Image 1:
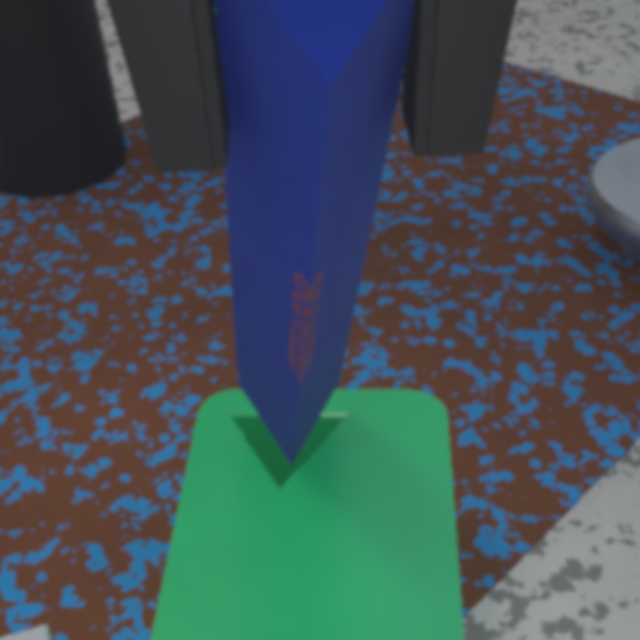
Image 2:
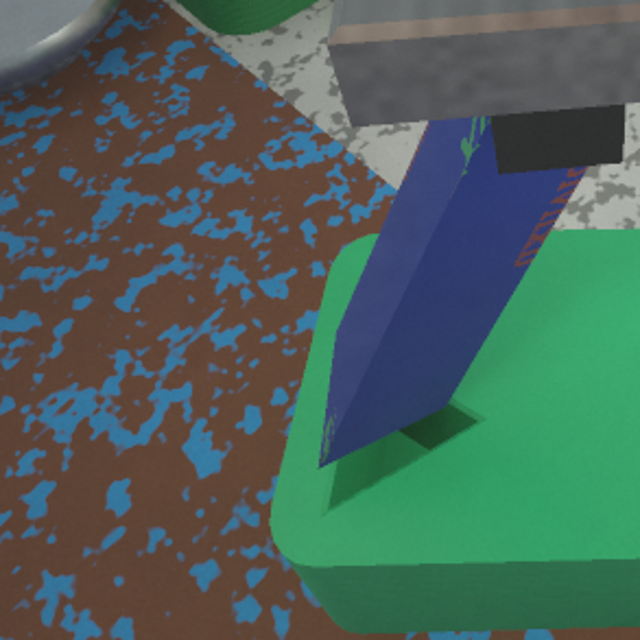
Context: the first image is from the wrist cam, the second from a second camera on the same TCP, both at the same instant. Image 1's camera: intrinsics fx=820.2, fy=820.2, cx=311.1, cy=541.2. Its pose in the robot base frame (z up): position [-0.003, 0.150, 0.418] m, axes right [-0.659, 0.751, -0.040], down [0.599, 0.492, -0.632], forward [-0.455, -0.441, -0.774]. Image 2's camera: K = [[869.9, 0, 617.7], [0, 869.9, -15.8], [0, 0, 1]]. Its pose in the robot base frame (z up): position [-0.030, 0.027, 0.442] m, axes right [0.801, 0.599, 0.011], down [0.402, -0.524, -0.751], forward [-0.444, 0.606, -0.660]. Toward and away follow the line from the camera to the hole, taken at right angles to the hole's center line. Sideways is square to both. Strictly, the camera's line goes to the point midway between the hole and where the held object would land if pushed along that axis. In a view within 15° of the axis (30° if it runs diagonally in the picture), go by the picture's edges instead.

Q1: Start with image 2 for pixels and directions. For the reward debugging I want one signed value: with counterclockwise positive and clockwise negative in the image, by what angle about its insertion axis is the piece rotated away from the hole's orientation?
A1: 5.6°

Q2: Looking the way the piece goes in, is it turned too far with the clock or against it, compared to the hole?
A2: Against it

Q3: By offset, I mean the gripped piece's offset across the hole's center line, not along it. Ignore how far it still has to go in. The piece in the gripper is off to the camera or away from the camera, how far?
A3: Away from the camera, 2.4 mm.

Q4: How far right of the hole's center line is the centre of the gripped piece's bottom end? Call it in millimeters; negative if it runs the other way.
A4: -1.7

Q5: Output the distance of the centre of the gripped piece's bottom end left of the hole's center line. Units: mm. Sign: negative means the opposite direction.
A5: +1.7

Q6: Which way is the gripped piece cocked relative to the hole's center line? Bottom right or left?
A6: Left

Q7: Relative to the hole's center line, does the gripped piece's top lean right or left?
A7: Right
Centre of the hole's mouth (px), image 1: (285, 436)
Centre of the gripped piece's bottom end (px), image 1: (289, 409)
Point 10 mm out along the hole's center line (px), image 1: (282, 402)
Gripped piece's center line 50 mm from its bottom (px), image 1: (300, 280)
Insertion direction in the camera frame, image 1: [0.04, 0.63, 0.77]
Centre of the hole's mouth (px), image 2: (388, 421)
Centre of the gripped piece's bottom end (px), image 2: (368, 400)
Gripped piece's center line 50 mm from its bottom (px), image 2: (466, 206)
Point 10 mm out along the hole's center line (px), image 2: (378, 395)
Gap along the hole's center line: 5.5 mm
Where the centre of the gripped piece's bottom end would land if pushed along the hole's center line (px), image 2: (374, 414)
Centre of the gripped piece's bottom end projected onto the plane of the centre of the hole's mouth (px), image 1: (291, 428)

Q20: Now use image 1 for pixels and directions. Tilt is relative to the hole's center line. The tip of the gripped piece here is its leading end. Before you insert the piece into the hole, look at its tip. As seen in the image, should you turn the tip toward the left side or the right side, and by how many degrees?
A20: The right side, 3.7 degrees

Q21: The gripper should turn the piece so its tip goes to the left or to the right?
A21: So the tip goes to the right.

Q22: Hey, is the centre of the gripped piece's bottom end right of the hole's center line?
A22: Yes
